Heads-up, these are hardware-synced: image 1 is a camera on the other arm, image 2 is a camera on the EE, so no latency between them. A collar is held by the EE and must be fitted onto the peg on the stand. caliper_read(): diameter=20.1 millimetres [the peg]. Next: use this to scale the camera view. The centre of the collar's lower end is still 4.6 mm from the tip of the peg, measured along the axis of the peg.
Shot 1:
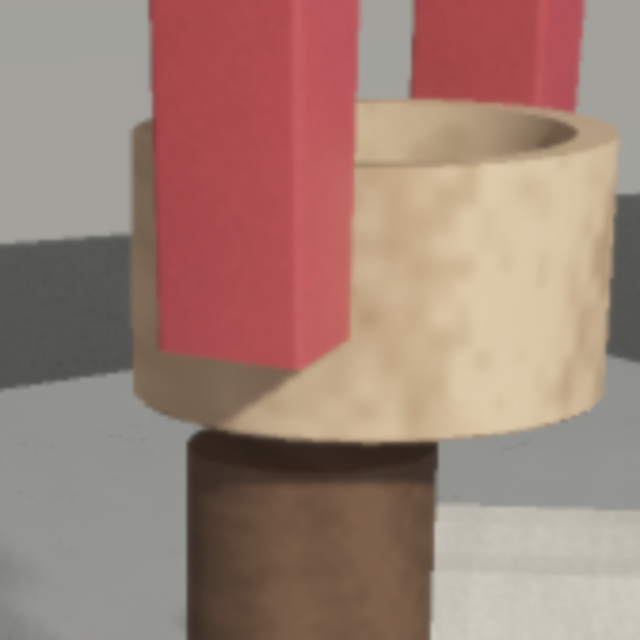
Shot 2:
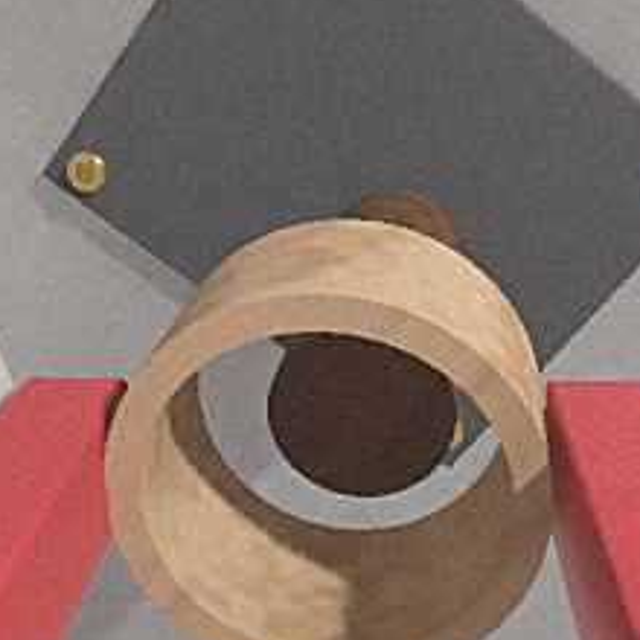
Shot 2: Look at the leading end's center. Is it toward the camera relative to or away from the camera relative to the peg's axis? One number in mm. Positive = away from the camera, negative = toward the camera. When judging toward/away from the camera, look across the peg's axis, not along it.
-4
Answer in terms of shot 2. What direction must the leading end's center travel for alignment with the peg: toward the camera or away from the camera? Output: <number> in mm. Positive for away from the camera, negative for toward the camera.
+4
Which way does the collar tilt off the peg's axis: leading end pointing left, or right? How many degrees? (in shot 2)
0°
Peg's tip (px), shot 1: [312, 442]
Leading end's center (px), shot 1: [366, 389]
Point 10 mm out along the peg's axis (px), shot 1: [314, 316]
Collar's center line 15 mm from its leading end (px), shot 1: [372, 193]
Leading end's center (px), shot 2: [352, 397]
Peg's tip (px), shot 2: [361, 415]
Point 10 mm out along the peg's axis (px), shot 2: [350, 463]
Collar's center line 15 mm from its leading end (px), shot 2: [333, 475]
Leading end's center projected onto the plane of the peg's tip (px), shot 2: [357, 377]
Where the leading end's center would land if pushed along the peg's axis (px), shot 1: [365, 447]
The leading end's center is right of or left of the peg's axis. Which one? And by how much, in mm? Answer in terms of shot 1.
Right, 4 mm
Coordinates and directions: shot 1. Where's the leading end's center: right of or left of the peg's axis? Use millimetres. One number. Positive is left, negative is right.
-4
